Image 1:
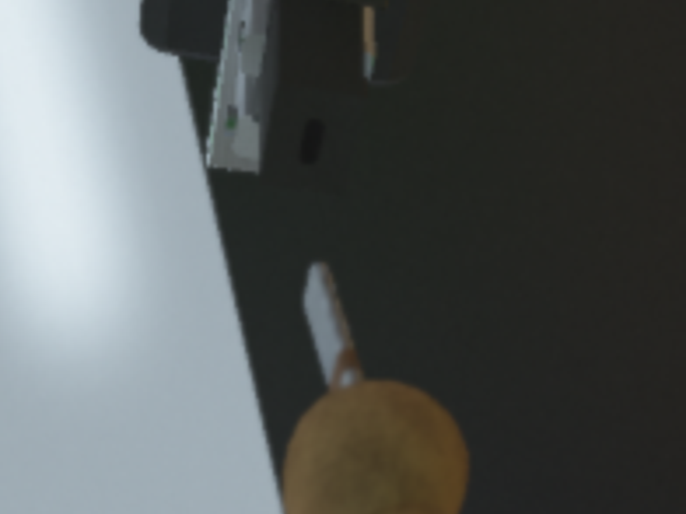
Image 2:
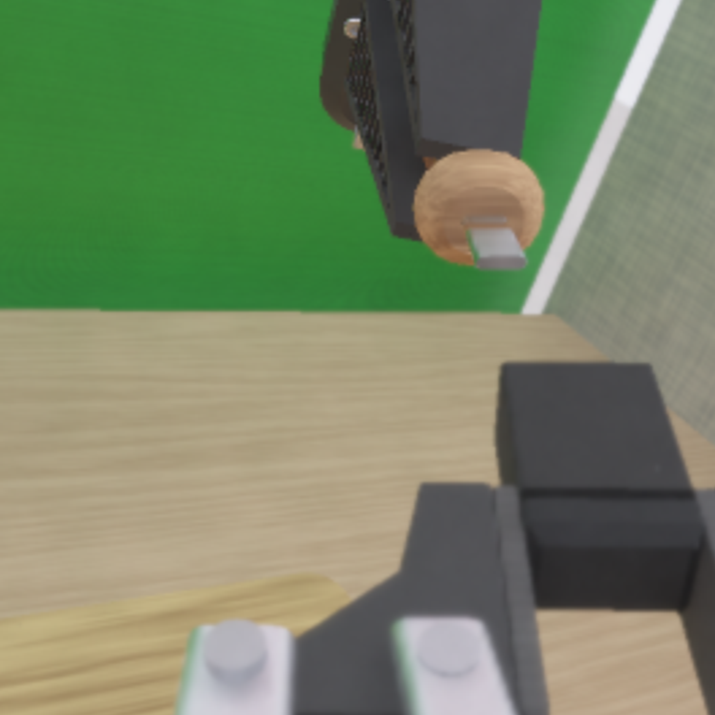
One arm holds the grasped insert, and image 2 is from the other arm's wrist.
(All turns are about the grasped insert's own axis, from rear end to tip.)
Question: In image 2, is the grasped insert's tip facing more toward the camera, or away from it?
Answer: toward
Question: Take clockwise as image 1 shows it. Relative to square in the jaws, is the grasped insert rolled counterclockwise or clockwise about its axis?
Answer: clockwise
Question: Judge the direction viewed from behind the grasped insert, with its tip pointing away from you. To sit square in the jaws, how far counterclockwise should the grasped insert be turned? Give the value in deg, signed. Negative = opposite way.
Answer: 13
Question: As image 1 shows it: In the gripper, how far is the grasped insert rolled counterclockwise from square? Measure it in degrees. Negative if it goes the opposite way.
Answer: -13
